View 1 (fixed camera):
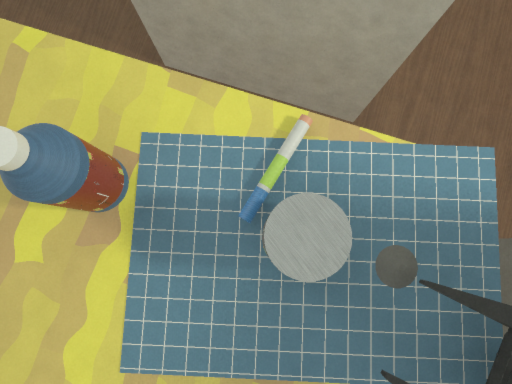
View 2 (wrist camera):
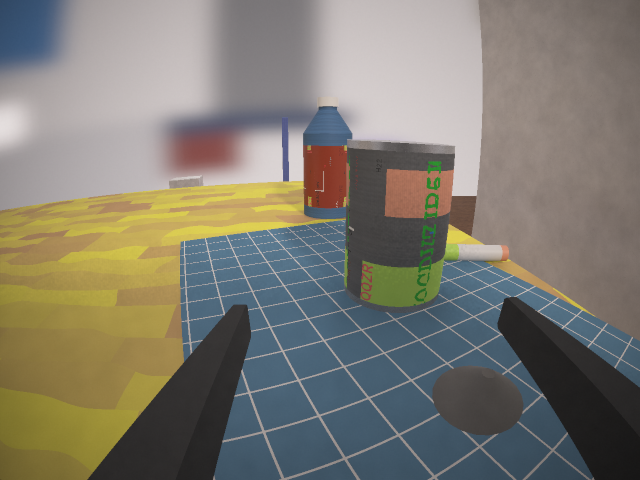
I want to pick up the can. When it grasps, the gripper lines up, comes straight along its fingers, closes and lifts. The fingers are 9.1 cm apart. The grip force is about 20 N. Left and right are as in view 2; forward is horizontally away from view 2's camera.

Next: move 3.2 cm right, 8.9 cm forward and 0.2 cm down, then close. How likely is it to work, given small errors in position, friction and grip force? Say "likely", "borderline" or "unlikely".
unlikely

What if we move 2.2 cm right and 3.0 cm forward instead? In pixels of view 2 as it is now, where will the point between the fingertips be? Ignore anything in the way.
(420, 278)

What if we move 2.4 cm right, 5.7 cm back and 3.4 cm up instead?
(595, 321)

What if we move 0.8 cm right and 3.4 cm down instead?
(395, 388)

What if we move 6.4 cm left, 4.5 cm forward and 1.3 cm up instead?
(226, 239)

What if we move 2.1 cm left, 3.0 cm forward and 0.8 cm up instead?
(322, 263)

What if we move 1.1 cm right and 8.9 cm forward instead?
(375, 235)

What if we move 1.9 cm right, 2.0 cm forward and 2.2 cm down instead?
(414, 333)
